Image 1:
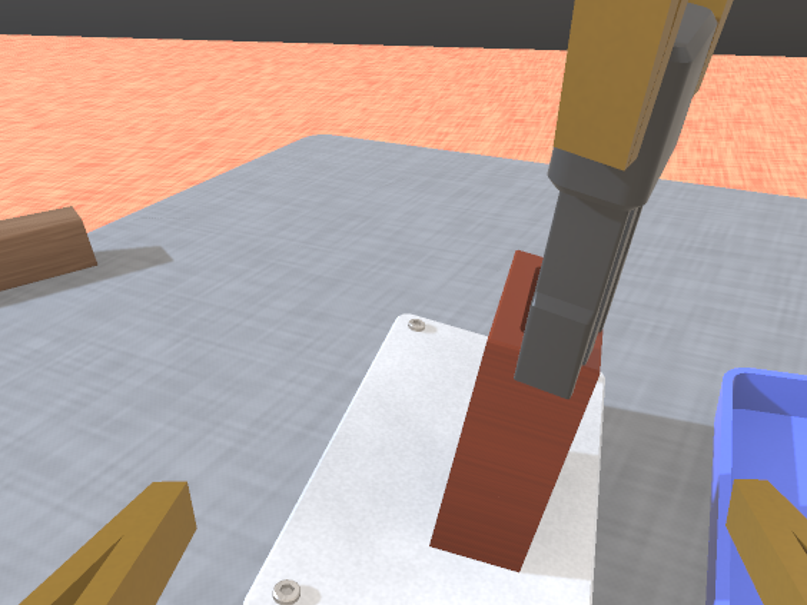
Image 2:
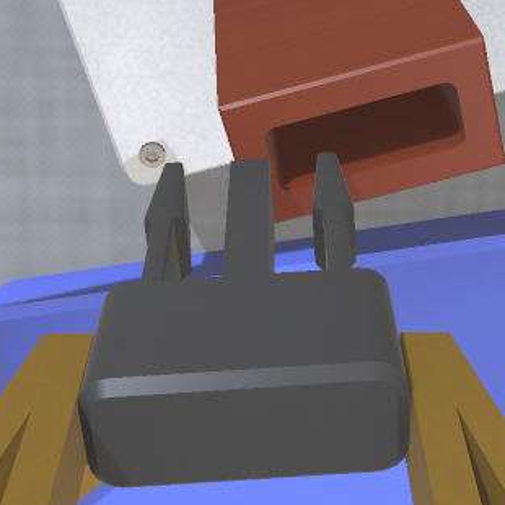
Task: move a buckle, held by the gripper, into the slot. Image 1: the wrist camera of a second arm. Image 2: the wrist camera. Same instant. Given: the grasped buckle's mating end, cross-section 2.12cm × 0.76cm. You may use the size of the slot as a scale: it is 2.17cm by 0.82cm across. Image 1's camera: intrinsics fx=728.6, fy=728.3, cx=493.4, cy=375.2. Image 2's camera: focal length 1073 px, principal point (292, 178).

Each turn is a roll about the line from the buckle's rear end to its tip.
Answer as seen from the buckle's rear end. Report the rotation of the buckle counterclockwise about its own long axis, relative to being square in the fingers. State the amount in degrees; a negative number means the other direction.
4
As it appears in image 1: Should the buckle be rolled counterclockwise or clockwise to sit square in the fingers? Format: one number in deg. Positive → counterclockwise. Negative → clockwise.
-4
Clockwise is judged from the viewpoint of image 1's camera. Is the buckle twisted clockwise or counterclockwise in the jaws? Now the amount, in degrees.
counterclockwise, 4°
